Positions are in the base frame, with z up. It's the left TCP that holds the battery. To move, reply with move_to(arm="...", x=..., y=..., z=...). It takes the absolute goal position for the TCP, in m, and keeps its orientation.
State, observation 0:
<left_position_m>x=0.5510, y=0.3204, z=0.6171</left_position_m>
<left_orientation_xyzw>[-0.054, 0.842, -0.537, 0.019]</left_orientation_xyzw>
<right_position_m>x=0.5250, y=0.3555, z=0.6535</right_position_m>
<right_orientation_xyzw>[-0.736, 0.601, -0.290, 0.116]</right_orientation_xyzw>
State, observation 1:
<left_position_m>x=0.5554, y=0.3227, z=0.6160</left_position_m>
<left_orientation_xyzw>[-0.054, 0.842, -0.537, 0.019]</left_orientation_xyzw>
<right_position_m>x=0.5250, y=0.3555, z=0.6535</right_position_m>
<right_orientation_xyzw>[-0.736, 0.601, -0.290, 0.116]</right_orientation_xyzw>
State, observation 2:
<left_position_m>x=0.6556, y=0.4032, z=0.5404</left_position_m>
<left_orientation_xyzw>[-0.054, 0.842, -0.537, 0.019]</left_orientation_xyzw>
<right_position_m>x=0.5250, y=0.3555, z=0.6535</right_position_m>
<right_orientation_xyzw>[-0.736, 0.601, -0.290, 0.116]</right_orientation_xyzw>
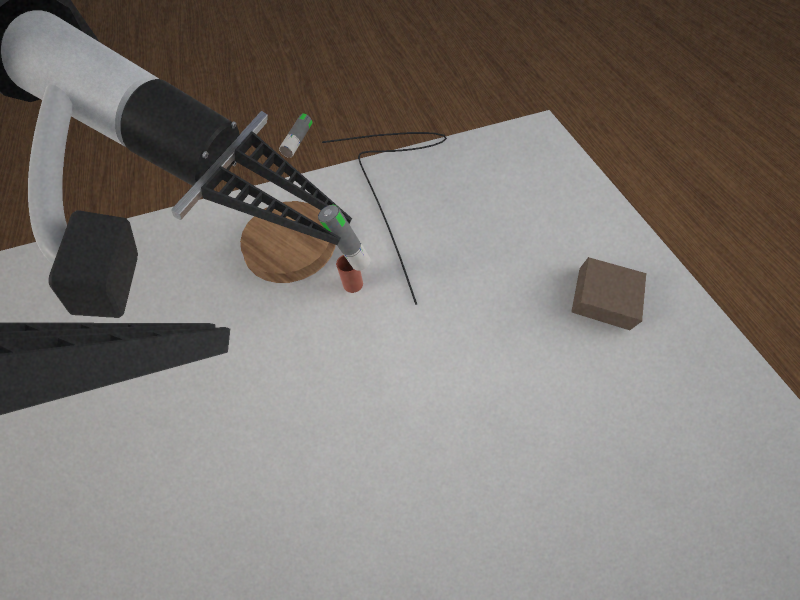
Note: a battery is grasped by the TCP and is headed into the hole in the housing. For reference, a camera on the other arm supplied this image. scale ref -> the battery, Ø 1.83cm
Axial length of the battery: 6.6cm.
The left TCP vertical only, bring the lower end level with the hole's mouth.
move_to(arm="left", x=0.6556, y=0.4032, z=0.5320)

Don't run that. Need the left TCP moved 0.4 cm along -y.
move_to(arm="left", x=0.6556, y=0.3992, z=0.5404)

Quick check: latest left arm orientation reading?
[-0.054, 0.842, -0.537, 0.019]
